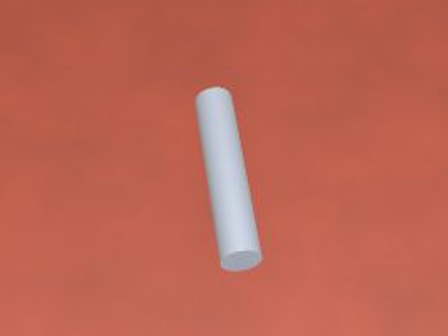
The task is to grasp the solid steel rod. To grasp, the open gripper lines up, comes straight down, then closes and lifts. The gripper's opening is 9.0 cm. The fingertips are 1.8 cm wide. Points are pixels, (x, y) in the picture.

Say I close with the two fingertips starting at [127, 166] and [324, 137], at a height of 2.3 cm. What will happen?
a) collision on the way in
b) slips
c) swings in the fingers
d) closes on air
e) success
d
